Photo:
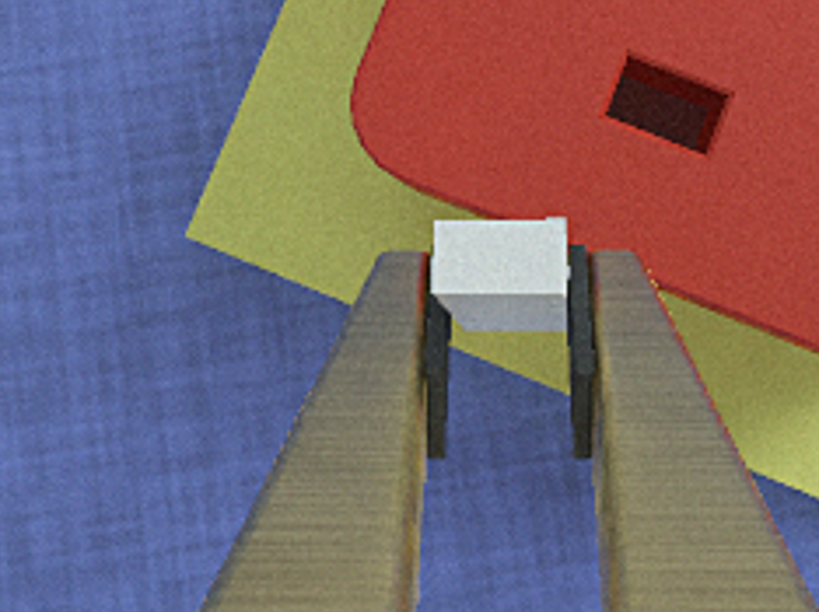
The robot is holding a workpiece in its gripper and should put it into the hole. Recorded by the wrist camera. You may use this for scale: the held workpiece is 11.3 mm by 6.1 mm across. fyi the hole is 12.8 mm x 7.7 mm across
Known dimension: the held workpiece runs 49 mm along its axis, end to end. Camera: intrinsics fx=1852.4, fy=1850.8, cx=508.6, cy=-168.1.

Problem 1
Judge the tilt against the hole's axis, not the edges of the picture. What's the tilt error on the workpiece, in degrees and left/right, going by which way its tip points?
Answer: 2° right
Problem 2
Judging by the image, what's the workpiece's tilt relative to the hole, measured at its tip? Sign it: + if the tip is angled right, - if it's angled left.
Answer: 2°
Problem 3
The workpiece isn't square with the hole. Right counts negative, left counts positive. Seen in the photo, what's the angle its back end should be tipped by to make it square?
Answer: -2°
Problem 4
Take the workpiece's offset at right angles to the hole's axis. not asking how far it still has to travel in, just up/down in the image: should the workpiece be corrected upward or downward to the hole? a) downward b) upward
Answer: b
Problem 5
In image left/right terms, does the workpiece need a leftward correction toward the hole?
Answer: No
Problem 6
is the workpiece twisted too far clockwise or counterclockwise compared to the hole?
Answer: counterclockwise
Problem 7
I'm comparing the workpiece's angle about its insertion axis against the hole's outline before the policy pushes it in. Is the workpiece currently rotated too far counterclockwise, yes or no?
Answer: Yes.
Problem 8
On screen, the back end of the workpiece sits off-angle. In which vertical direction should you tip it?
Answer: Down
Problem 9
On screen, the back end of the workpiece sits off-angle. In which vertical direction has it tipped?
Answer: Up
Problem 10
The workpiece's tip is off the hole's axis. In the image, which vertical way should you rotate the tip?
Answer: Up
